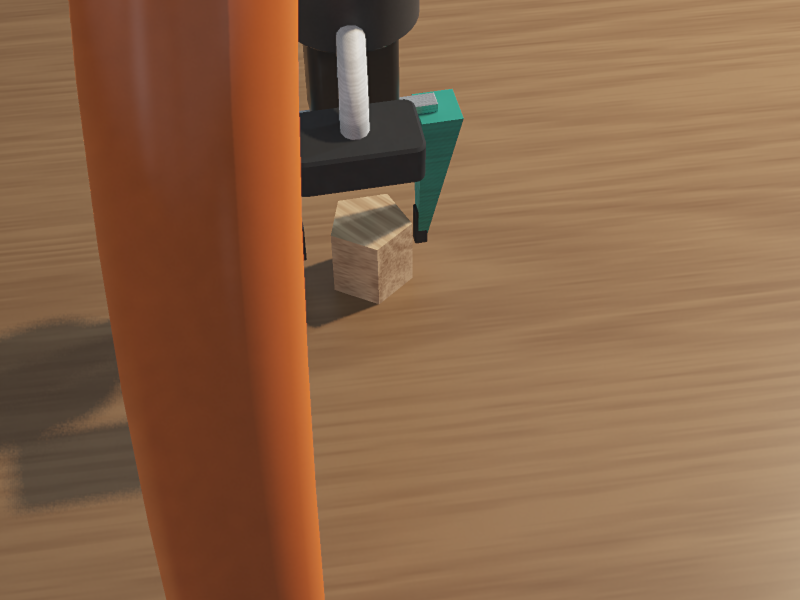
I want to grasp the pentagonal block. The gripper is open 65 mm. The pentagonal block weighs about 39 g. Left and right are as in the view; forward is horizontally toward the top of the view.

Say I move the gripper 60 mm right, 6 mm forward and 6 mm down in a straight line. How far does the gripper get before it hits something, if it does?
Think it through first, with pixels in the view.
Path of the gripper's tip: (360, 248) to (460, 248)
Height above the table: 17 mm to 11 mm
After 18 mm, a finger hits the pentagonal block at (334, 228).
Answer: About 18 mm
